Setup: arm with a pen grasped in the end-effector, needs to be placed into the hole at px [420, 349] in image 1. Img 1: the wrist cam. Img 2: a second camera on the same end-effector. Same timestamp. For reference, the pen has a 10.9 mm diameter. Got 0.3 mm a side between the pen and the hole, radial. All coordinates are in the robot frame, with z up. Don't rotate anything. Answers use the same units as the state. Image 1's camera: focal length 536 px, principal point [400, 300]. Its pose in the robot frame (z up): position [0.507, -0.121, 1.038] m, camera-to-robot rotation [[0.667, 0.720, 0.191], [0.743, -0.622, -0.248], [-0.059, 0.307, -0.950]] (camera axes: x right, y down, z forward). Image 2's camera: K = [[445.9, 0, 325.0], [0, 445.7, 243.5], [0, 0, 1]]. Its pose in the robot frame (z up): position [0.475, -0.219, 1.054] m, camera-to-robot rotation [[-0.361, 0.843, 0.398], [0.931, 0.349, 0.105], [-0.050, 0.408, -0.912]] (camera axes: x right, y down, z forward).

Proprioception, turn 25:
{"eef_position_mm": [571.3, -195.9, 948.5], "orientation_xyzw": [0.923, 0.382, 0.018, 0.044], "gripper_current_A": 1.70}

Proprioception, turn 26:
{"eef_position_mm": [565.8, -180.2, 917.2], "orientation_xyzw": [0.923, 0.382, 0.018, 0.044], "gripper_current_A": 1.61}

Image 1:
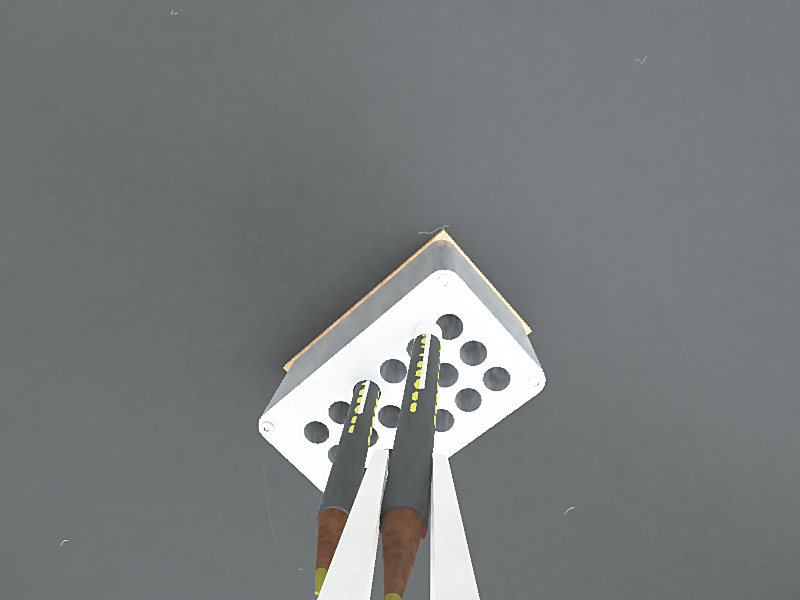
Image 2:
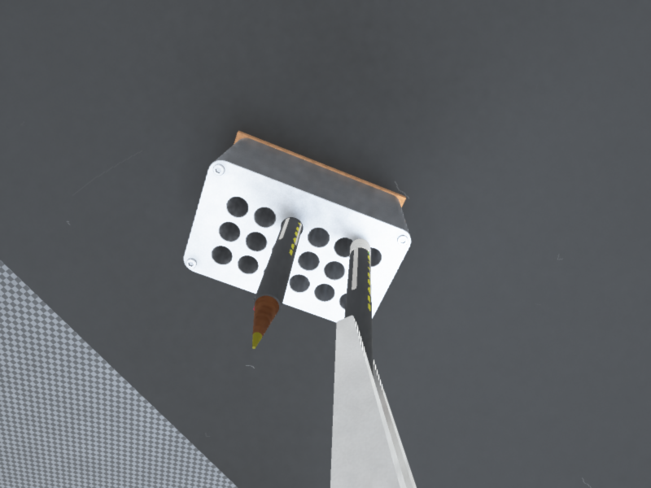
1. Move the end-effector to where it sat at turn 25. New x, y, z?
[571.3, -195.9, 948.5]
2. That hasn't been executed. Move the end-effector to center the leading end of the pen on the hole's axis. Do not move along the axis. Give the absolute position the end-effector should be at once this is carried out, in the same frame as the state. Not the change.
[569.5, -187.8, 917.2]
